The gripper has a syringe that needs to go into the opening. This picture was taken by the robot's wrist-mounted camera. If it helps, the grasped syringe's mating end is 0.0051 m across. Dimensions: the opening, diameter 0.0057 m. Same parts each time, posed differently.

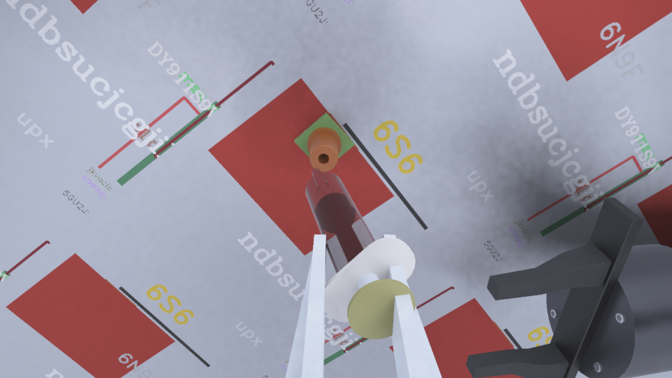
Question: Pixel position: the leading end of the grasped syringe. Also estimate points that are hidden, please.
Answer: [315, 171]
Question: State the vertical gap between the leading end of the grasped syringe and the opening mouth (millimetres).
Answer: 20.7 mm

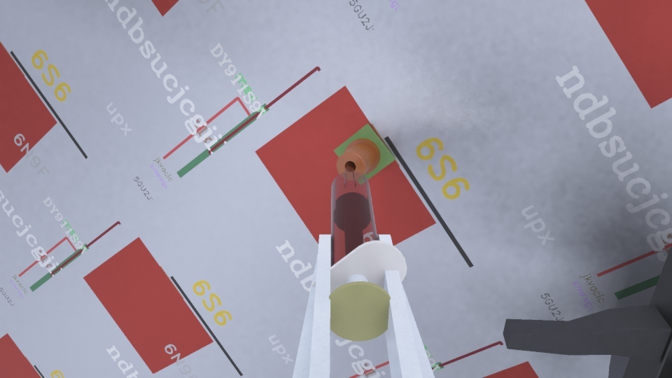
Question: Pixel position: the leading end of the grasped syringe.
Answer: [349, 170]
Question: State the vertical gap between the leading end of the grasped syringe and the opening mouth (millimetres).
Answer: 6.3 mm

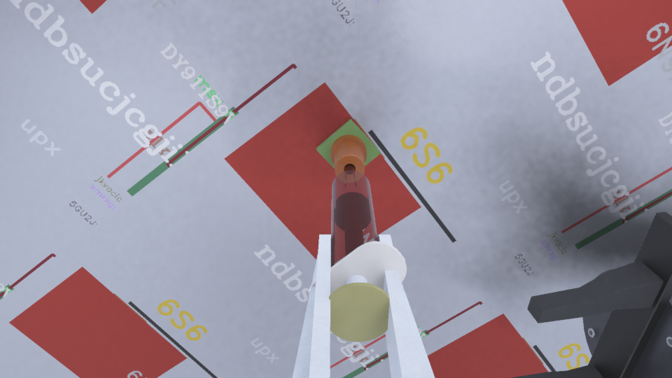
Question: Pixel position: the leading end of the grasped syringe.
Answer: [349, 169]
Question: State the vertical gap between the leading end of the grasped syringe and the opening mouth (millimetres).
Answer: 0.7 mm

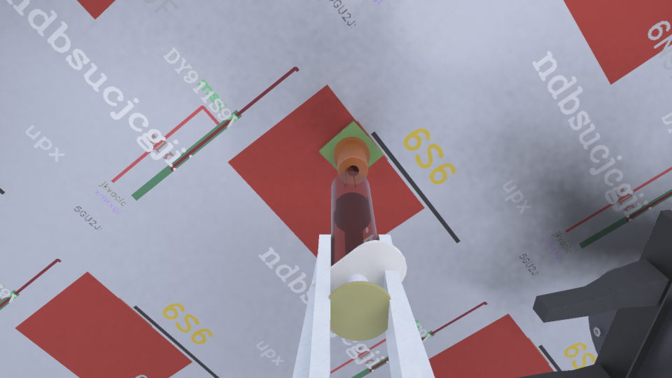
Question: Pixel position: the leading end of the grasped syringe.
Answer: [349, 170]
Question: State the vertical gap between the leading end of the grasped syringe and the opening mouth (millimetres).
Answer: 0.8 mm

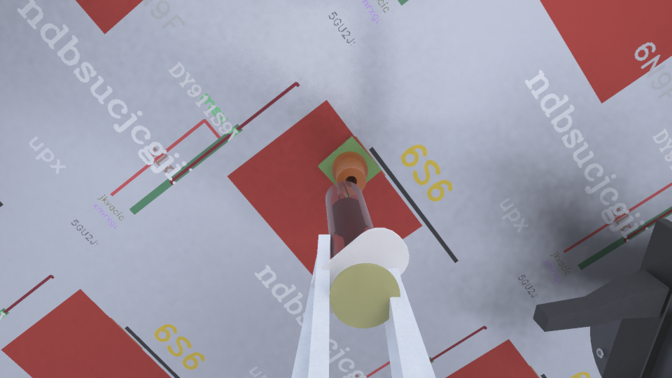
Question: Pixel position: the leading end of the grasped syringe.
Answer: [341, 185]
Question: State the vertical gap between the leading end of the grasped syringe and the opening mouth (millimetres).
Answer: 1.0 mm

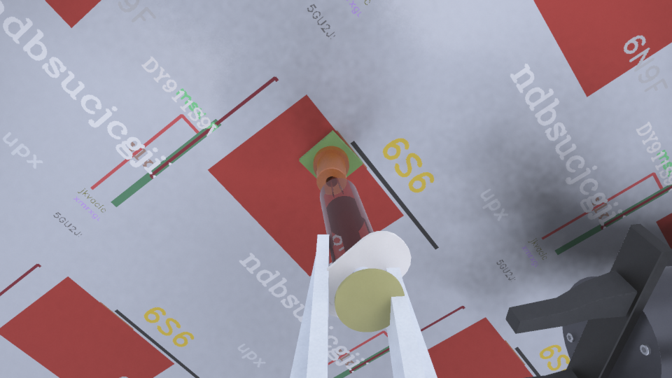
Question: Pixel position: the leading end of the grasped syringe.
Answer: [334, 180]
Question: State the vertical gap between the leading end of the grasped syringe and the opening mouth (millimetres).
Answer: 0.7 mm

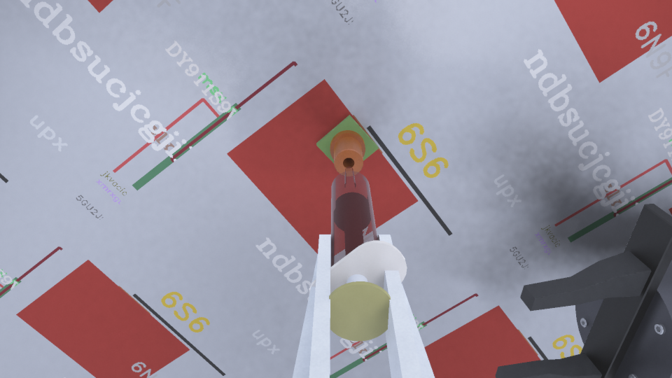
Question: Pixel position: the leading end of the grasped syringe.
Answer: [349, 170]
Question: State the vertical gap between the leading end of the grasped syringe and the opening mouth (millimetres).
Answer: 9.5 mm

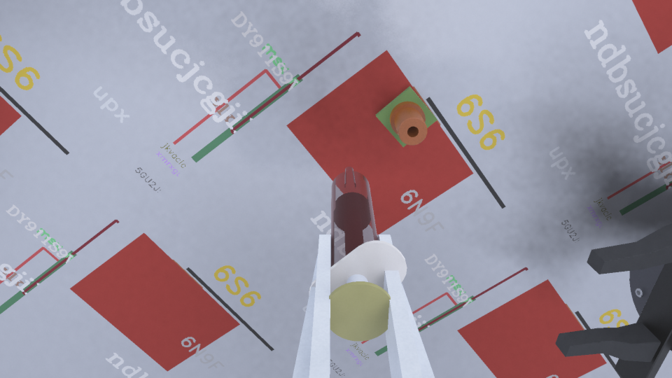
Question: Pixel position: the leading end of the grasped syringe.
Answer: [349, 170]
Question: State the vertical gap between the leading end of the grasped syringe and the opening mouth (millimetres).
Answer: 18.9 mm
